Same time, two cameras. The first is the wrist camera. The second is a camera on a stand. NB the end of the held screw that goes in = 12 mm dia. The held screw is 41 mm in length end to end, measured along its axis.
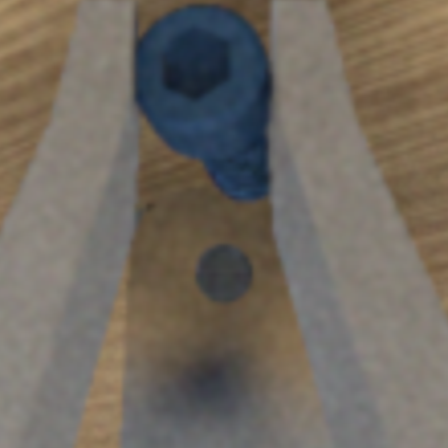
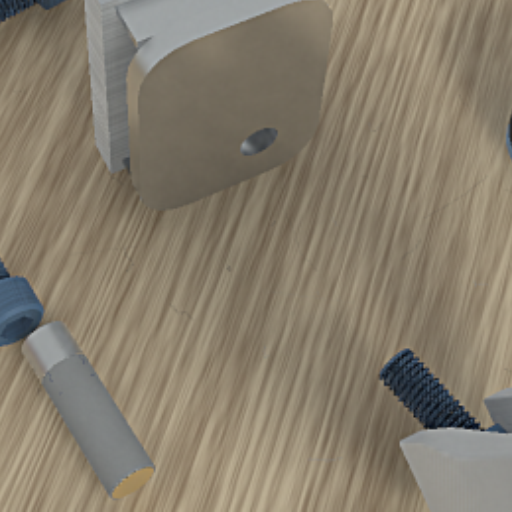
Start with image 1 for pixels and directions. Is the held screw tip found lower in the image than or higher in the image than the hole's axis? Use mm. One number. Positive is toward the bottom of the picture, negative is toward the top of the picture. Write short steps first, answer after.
Leading end at (247, 167), hole at (224, 273)
Gap along the axis ≈ 81.5 mm
Pushed straight in, it lands at (236, 294)
Its miss has a component of 21.2 px toward the bottom of the picture
Scale that way ≈ 4.7 px/mm
Offset = 21.2 / 4.7 = 4.5 mm
Answer: 4.5
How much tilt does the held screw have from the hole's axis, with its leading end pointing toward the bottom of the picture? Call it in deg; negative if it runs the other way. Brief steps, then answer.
Leading end at (247, 167)
30 mm back along its center line: (211, 95)
If it were straight, that would be at (254, 94)
The difference has a component of 0.7 px toward the top of the picture
At about 6.76 px/mm, that's 0.7 / 6.76 = 0.1 mm
Its rear end leans asin(0.1 / 30) = 0° that way
Answer: 0
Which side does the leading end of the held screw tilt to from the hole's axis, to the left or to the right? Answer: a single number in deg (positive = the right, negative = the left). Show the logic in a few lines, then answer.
Leading end at (247, 167)
30 mm back along its center line: (211, 95)
If it were straight, that would be at (254, 94)
The difference has a component of 43.0 px to the left
At about 7.2 px/mm, that's 43.0 / 7.2 = 6.0 mm
Its rear end leans asin(6.0 / 30) = 12° that way, so its leading end points to the right
Answer: 12
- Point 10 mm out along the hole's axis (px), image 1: (224, 260)
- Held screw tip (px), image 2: (393, 363)
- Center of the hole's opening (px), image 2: (259, 141)
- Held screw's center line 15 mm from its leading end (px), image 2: (432, 405)
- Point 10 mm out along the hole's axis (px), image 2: (274, 166)
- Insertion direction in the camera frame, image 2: [-0.45, -0.71, 0.55]
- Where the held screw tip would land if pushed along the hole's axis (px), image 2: (251, 136)
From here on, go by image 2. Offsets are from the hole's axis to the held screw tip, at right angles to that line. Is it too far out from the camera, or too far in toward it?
Too far in toward the camera, 5.1 mm.
